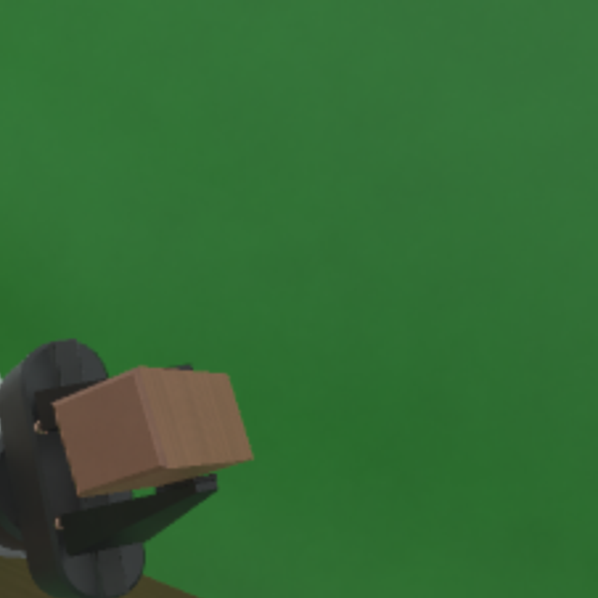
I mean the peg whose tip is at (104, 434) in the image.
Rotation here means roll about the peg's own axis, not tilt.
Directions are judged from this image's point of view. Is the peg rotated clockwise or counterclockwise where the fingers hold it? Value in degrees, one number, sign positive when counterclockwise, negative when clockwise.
4.8
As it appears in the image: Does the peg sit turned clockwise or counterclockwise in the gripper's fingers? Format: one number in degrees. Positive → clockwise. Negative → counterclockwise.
-4.8
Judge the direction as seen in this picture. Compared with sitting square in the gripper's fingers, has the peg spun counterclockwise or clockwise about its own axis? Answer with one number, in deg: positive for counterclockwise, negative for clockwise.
4.8
